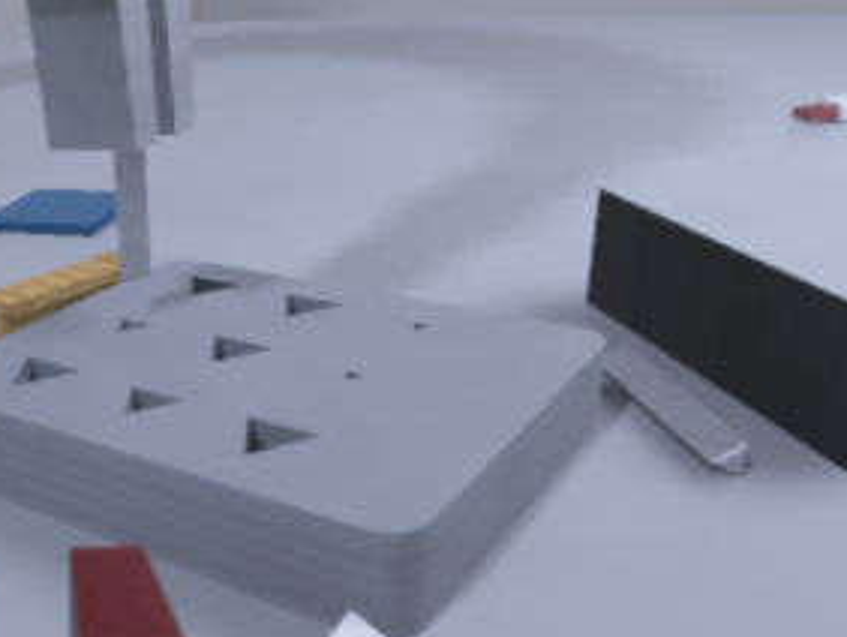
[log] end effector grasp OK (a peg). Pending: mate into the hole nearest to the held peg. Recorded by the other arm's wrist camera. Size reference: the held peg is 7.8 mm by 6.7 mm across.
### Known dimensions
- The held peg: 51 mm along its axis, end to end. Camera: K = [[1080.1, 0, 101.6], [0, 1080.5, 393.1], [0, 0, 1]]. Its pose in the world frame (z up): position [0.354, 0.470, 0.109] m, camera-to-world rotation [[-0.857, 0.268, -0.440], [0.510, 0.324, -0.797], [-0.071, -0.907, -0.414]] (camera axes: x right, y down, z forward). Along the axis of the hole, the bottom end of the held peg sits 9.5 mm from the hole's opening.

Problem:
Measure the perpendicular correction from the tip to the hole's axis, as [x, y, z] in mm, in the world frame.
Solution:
[3.3, 3.7, 0.0]
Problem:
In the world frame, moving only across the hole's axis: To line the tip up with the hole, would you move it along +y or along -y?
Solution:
+y
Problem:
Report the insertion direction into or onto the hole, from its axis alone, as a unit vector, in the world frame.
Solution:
[0.00, 0.00, -1.00]
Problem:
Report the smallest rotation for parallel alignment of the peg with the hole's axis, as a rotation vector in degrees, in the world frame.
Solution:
[0, 1, 0]
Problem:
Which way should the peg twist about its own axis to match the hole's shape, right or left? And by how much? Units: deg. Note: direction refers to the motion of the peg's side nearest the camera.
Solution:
Hard to tell from this view: probably between 14° left and 28° right. I'd look again from closer, or from another side.
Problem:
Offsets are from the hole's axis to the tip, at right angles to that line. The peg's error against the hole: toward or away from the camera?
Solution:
Away
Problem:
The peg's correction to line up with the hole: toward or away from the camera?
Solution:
Toward
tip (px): [131, 278]
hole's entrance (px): [130, 325]
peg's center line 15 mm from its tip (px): [127, 215]
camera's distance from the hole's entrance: 24.9 cm
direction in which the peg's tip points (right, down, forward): [0.06, 0.91, 0.41]
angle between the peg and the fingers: 2°
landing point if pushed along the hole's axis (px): [133, 317]
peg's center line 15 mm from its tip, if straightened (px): [127, 215]
